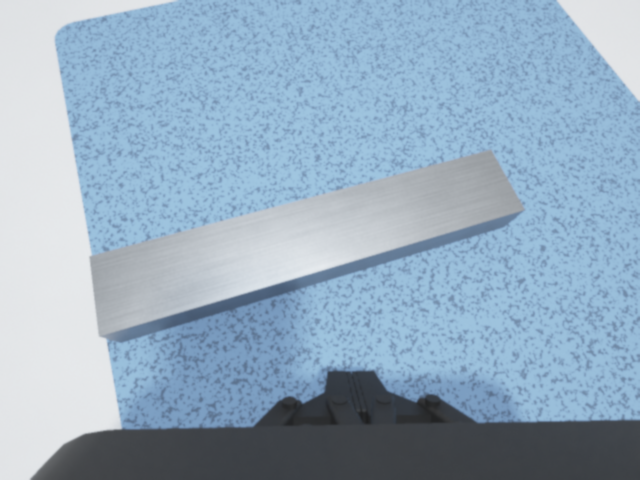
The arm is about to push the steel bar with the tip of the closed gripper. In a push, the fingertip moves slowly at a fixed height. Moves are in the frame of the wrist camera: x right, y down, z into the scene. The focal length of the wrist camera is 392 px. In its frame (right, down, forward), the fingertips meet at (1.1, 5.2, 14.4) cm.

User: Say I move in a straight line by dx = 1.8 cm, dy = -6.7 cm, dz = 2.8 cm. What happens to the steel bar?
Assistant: It slides, and turns counterclockwise by about 15° (seen from above).

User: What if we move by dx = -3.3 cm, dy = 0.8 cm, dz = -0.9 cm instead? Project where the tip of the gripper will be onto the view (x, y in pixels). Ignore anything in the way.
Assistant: (255, 415)

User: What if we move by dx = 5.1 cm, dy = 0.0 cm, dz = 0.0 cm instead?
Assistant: (489, 382)
